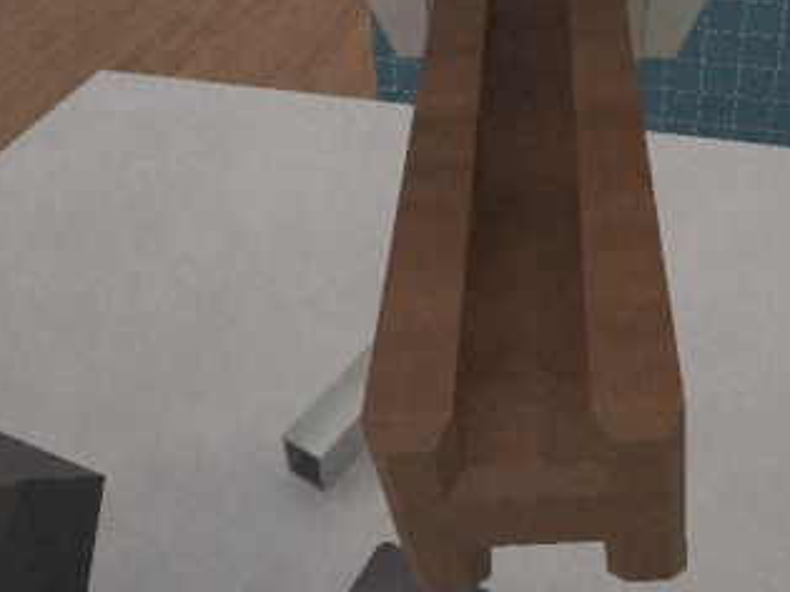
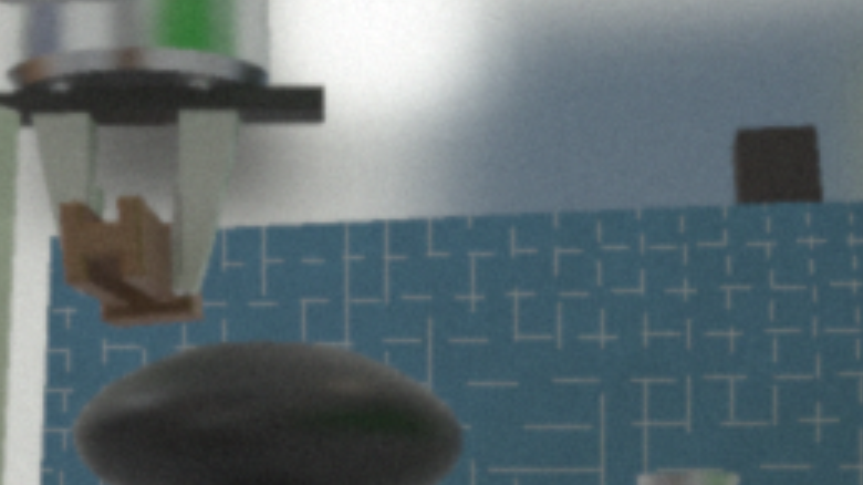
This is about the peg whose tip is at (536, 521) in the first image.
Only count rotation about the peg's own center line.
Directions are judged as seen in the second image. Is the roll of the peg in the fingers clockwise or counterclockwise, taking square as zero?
Counterclockwise
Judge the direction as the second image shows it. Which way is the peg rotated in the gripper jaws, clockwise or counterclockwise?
Counterclockwise
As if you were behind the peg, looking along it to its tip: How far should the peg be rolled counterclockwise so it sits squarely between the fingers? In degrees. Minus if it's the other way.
5
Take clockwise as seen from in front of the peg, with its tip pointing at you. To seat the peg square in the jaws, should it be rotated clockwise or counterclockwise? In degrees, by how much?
5° clockwise
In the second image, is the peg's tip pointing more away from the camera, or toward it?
Toward
